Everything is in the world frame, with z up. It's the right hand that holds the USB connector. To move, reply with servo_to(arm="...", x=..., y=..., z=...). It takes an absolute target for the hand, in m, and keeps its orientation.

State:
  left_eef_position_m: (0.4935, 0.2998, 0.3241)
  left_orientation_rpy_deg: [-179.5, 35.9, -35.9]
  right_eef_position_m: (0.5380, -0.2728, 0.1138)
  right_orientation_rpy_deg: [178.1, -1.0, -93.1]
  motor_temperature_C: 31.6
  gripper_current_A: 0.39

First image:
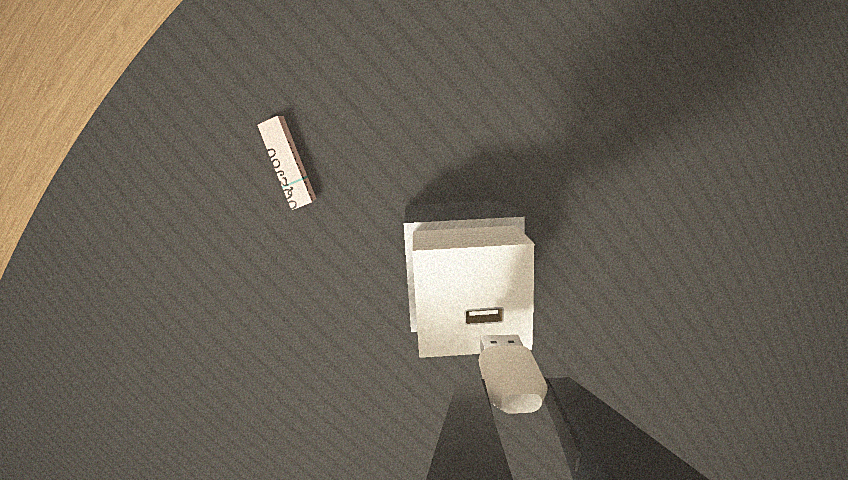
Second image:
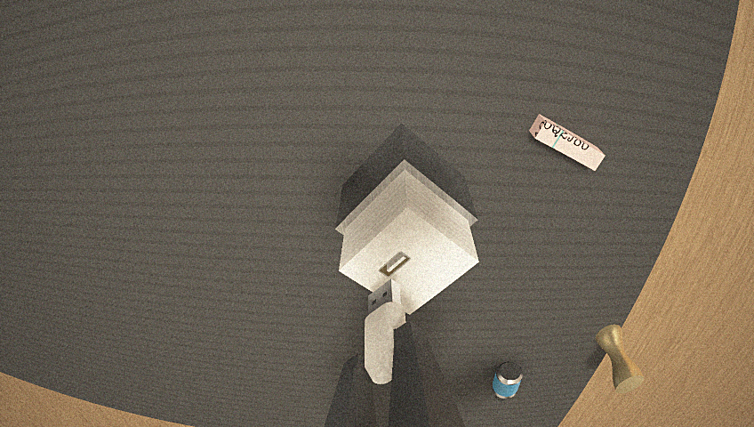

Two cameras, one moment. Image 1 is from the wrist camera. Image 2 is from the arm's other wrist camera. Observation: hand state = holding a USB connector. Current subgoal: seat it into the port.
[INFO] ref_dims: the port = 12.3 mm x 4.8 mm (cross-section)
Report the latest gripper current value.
0.39 A

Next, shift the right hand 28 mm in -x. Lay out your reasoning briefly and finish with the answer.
Now at (0.5380, -0.2728, 0.1138)
Move by (-0.0280, 0.0000, 0.0000)
x: 0.5380 - 0.0280 = 0.5100
y: -0.2728 + 0.0000 = -0.2728
z: 0.1138 + 0.0000 = 0.1138
=> servo_to(arm="right", x=0.5100, y=-0.2728, z=0.1138)

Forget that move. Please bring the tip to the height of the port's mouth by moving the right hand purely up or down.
servo_to(arm="right", x=0.5380, y=-0.2728, z=0.0998)
